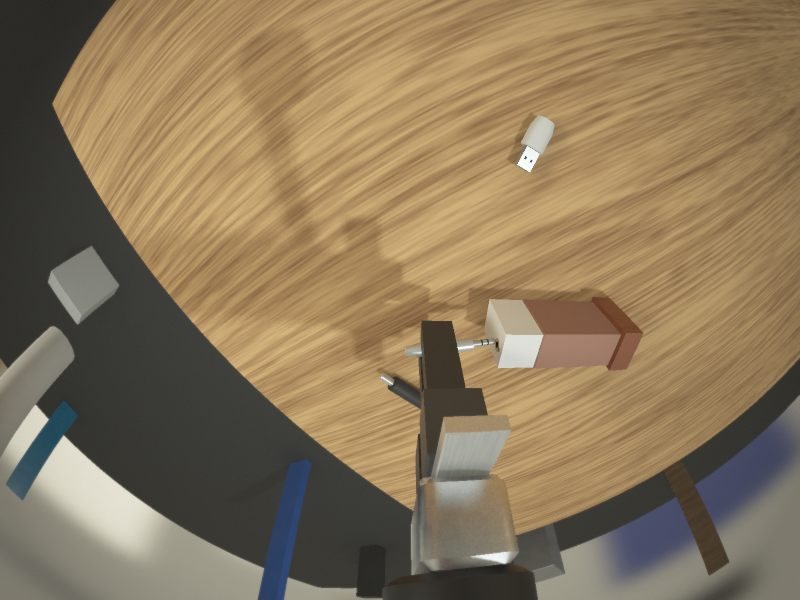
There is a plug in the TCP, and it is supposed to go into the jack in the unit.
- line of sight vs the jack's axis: 72°
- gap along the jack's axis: 1 mm
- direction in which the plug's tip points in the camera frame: [0.99, -0.10, 0.07]
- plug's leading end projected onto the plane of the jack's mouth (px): (497, 341)
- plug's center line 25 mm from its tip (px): (452, 346)
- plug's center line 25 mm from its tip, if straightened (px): (451, 340)

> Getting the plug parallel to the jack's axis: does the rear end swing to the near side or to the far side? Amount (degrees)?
3° to the far side
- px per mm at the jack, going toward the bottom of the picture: 1.8

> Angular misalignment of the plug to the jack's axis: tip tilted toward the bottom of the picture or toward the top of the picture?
up

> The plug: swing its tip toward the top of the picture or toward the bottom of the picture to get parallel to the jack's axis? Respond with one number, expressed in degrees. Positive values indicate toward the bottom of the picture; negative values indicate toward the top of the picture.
+7
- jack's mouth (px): (497, 344)
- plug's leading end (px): (494, 341)
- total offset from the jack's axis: 2 mm
